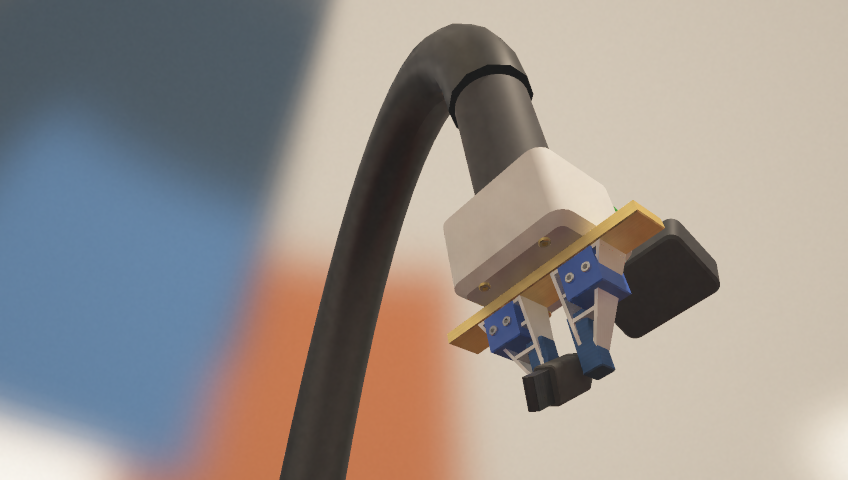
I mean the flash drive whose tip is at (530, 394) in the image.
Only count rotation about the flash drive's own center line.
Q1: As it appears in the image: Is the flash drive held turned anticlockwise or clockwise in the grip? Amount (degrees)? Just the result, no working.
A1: 23° clockwise
